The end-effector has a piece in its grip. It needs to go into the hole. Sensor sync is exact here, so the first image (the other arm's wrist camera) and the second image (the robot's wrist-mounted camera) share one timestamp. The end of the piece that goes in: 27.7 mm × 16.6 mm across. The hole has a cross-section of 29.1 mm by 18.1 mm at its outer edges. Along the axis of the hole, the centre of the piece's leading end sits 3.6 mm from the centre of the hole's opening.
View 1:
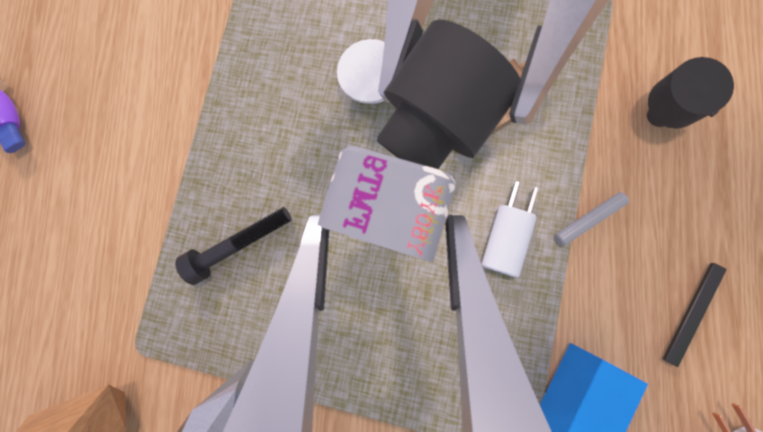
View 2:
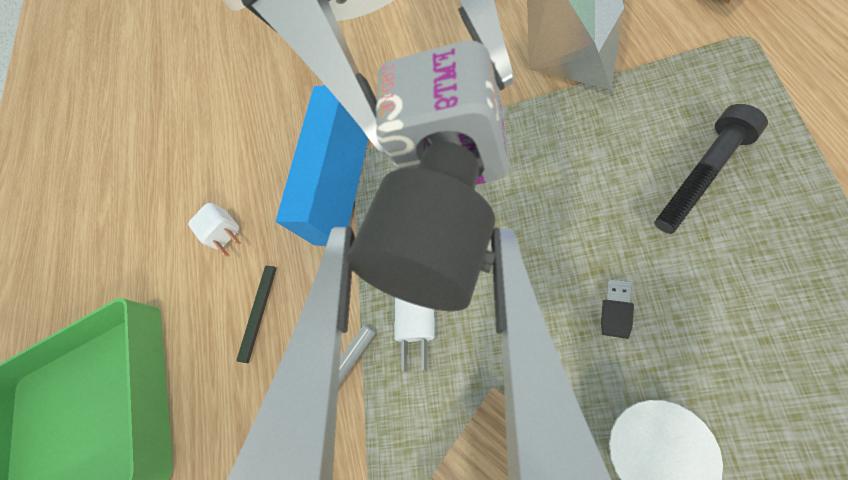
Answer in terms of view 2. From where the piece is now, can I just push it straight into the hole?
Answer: No. Tilt the piece's tail end 20° right and 2° away from the camera, pivoting on its leading end. Turn it 18° counterclockwise, as seen from its tail end. Then slide it straight in.
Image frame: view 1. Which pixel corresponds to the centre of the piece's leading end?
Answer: [403, 161]
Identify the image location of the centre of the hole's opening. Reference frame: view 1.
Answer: [400, 171]
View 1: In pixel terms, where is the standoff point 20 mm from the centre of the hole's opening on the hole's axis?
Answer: [419, 113]
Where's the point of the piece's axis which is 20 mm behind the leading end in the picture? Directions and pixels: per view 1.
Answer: [440, 109]
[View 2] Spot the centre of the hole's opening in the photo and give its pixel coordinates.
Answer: [451, 160]
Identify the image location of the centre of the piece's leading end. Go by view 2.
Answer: [451, 169]
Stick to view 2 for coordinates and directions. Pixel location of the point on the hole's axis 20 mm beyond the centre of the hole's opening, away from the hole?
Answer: [453, 219]
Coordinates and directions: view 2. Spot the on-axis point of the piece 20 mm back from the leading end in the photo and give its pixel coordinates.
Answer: [429, 226]
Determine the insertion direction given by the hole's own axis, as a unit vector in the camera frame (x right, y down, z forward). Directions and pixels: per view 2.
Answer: [-0.02, -0.91, 0.41]
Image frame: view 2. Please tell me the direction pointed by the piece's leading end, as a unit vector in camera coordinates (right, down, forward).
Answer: [0.33, -0.86, 0.40]
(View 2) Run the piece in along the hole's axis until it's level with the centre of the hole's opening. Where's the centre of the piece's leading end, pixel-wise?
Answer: [450, 160]
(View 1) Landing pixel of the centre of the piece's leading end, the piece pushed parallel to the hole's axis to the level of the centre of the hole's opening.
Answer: [400, 171]
